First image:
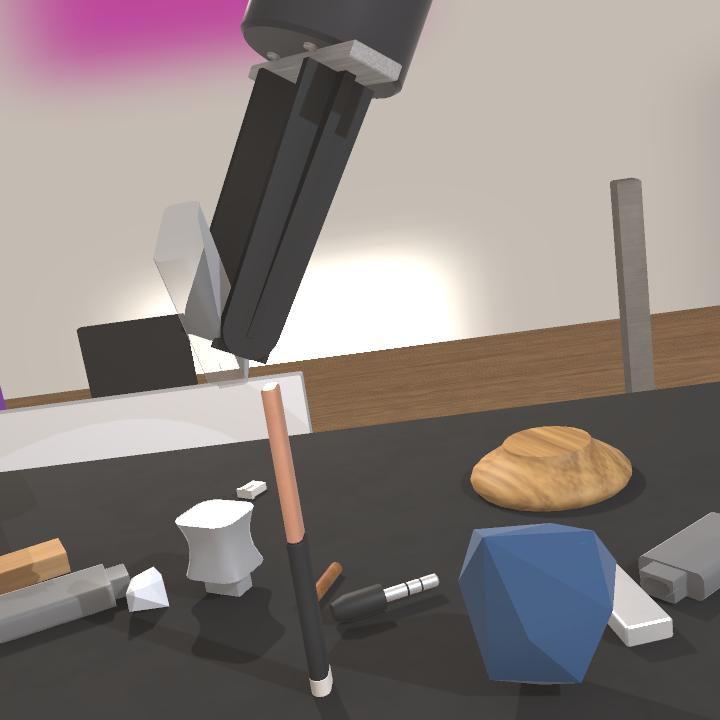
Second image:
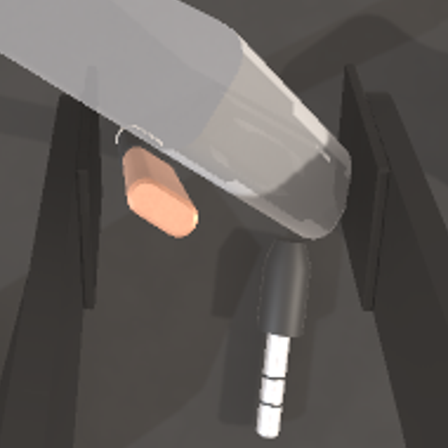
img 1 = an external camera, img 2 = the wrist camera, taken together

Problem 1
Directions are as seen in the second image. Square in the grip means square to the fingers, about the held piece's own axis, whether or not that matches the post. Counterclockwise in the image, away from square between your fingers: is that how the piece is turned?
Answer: No

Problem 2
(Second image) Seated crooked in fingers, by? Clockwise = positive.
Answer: +34°

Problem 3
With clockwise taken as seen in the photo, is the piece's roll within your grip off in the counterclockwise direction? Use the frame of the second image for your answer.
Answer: No

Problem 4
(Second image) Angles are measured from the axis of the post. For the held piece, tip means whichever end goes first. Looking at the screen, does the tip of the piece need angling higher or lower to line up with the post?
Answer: Higher

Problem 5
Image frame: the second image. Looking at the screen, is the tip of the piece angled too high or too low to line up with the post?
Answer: Too low

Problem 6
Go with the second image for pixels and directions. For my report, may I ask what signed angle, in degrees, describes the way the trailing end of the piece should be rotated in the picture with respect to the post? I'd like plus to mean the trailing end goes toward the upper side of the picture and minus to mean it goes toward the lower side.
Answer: -17°

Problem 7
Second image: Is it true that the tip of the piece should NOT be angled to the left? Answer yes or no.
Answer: no

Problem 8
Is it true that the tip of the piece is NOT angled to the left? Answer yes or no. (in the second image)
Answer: yes

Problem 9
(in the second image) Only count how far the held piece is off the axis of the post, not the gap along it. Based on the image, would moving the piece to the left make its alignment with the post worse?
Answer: No

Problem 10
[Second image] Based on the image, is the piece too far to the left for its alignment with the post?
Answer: No

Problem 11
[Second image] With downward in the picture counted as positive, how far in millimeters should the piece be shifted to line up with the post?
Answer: +7.9 mm

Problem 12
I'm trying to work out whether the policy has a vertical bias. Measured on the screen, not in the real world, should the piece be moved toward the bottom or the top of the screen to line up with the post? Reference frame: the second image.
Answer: Bottom
